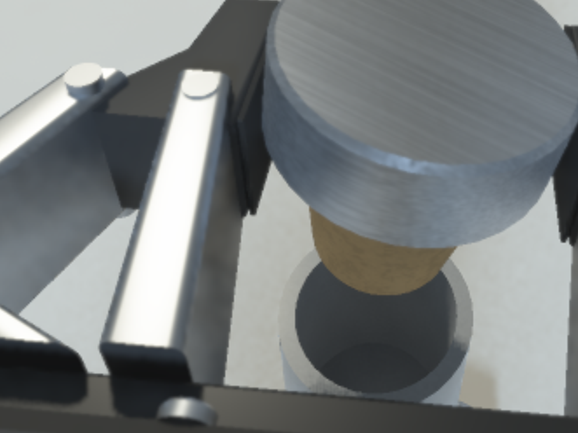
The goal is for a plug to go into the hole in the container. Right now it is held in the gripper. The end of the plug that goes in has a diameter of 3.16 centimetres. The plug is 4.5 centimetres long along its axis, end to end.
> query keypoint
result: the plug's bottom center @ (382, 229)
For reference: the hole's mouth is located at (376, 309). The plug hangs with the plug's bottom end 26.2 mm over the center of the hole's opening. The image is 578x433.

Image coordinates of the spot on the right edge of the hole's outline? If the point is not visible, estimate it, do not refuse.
(456, 311)

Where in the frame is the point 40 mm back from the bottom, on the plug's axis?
(424, 67)

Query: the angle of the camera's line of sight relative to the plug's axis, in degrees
34°

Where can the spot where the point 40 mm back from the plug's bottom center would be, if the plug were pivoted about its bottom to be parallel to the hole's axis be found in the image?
(390, 57)

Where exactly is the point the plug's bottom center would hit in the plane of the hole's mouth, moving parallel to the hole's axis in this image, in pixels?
(378, 309)

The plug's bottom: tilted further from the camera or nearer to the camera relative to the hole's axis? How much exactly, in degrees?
Further, 2°

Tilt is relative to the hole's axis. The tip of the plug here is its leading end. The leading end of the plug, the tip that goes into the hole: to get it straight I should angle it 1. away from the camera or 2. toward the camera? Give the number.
2

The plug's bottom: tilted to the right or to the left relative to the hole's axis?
Left
